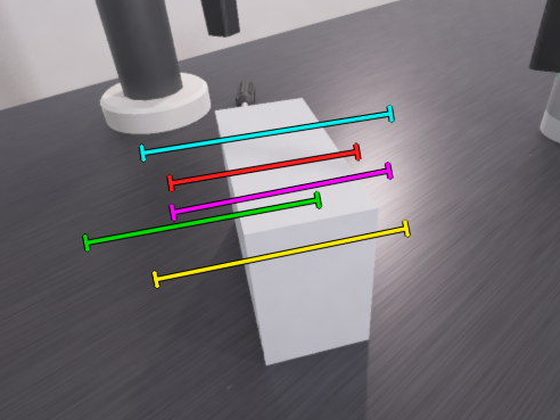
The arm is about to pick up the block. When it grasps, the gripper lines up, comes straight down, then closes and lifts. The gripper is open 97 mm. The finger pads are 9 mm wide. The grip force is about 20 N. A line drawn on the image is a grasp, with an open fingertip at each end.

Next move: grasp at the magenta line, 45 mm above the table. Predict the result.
It's held firmly, and lifts cleanly.
